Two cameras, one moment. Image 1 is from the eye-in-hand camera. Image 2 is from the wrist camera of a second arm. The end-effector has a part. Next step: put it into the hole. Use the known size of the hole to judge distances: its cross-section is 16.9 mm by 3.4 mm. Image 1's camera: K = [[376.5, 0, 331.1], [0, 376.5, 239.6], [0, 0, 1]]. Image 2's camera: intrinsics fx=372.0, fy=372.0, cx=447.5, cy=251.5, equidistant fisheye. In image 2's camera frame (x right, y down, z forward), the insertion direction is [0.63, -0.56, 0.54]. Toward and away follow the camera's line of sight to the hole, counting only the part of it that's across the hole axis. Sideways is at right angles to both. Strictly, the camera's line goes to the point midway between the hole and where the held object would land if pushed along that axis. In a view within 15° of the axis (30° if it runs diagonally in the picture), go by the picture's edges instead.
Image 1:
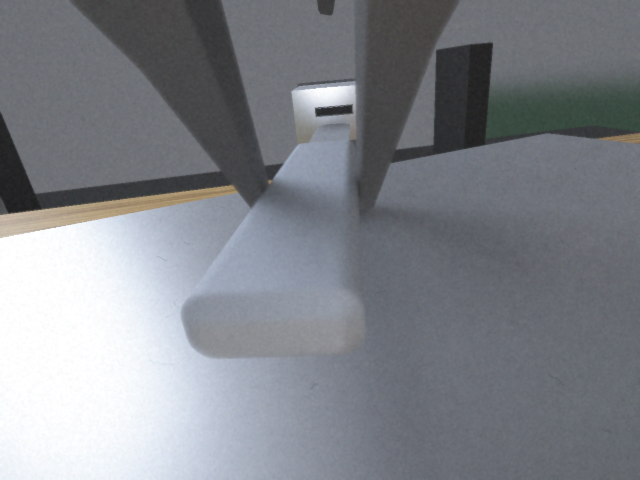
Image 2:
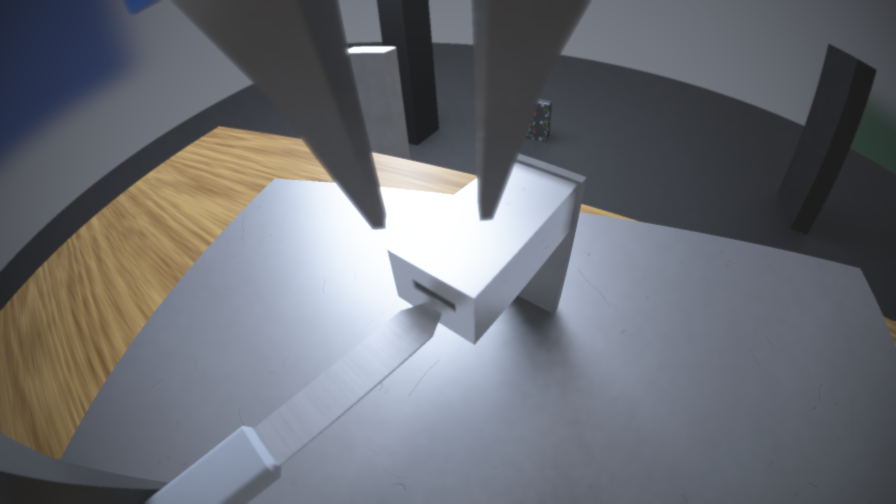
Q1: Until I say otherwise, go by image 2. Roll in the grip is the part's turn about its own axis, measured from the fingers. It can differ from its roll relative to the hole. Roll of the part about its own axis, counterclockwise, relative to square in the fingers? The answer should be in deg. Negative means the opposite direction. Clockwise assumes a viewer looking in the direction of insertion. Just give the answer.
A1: 0
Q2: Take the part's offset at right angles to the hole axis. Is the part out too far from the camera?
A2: Yes
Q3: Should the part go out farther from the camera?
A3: No
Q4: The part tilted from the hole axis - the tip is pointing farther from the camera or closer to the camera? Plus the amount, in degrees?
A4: Closer, 2°
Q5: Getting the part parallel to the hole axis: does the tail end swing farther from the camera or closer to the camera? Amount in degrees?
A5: Closer, 2°
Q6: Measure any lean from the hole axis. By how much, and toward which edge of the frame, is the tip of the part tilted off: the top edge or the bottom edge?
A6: 3° toward the bottom edge
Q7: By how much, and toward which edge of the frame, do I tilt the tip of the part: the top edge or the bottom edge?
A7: 3° toward the top edge
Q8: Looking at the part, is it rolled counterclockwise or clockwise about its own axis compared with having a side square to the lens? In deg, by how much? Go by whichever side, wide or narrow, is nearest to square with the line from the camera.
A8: Counterclockwise, 31°
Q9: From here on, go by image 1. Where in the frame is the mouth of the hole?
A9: (334, 110)
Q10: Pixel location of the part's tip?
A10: (334, 124)
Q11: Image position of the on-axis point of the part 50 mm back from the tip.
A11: (329, 143)
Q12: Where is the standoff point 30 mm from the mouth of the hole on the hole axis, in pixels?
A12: (336, 117)
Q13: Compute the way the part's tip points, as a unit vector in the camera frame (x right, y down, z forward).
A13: [0.05, -0.41, 0.91]
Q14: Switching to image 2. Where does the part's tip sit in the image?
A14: (433, 308)
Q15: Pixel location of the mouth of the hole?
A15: (433, 295)
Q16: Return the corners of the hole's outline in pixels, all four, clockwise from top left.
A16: (413, 280), (454, 304), (454, 311), (414, 287)
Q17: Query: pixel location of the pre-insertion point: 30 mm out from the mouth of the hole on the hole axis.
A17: (364, 360)
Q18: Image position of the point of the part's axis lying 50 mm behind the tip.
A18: (312, 409)
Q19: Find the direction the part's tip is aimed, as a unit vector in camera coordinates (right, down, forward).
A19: [0.68, -0.53, 0.50]
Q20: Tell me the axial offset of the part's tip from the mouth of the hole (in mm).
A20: 0.4 mm
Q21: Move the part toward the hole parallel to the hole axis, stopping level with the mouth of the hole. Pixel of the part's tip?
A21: (434, 307)
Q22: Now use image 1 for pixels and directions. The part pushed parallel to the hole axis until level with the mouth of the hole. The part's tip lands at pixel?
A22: (334, 124)
